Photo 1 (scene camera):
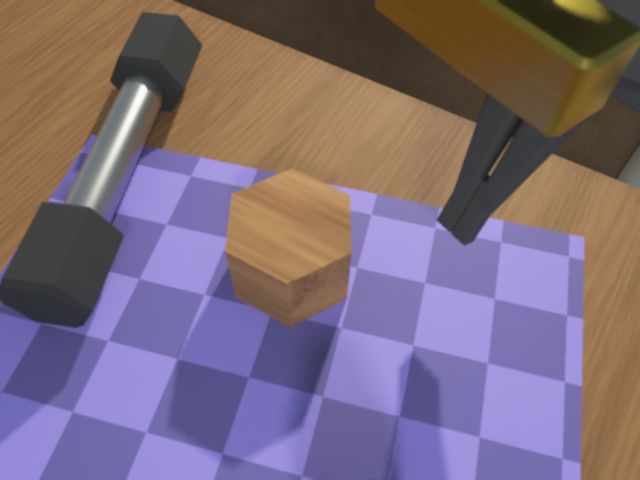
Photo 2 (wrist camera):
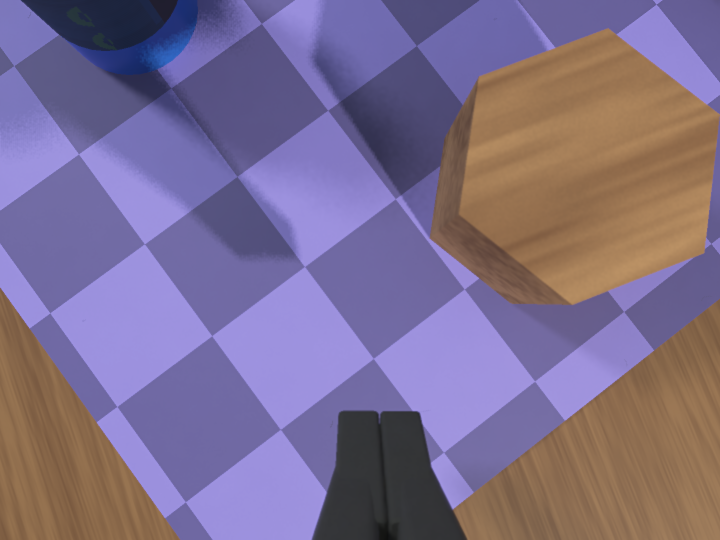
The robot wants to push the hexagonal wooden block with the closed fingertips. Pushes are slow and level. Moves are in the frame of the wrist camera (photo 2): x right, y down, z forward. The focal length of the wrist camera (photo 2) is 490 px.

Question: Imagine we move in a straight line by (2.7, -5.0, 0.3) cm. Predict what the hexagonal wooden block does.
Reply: It slides, and turns clockwise by about 10° (seen from above).

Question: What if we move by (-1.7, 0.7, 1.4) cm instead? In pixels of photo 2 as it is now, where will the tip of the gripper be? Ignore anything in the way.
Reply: (310, 434)

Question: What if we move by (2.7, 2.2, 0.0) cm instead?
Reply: (498, 523)

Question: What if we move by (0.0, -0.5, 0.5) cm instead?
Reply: (378, 396)

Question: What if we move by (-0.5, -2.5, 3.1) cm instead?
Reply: (358, 303)

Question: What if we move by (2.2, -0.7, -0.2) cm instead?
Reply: (479, 394)
